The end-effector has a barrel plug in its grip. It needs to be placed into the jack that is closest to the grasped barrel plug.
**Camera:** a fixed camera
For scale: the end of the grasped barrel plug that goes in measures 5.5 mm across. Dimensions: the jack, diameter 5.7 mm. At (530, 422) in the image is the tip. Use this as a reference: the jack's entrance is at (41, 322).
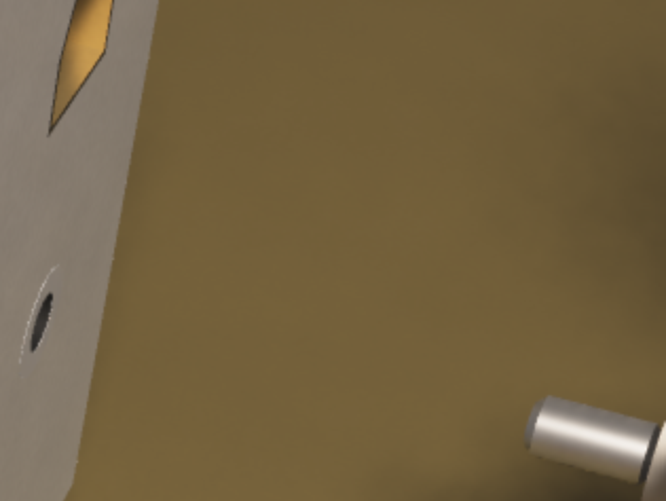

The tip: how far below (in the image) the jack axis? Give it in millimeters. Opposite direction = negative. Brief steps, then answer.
Tip at (530, 422), jack at (41, 322)
Gap along the axis ≈ 43.8 mm
Pushed straight in, it lands at (60, 279)
Its miss has a component of 46.8 px up in the image
Scale that way ≈ 11.01 px/mm
Offset = 46.8 / 11.01 = 4.3 mm
Answer: -4.3
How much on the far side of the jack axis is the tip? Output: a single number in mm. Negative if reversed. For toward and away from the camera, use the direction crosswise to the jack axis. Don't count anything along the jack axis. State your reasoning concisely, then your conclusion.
Tip at (530, 422), jack at (41, 322)
Gap along the axis ≈ 43.8 mm
Pushed straight in, it lands at (60, 279)
Its miss has a component of 5.1 px farther from the camera
Scale that way ≈ 2.16 px/mm
Offset = 5.1 / 2.16 = 2.4 mm
Answer: 2.4
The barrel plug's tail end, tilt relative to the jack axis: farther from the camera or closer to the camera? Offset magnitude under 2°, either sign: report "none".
closer
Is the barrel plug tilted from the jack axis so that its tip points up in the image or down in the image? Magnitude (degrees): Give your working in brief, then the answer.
Tip at (530, 422)
10 mm back along its center line: (645, 453)
If it were straight, that would be at (644, 457)
The difference has a component of 3.9 px up in the image
At about 11.74 px/mm, that's 3.9 / 11.74 = 0.3 mm
Its tail end leans asin(0.3 / 10) = 2° that way, so its tip points down in the image
Answer: down, 2°
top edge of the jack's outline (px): (50, 292)
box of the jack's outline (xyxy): [29, 292, 52, 352]
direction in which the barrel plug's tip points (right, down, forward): [-0.88, -0.29, 0.37]
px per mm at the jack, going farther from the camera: 2.2
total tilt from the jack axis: 7°
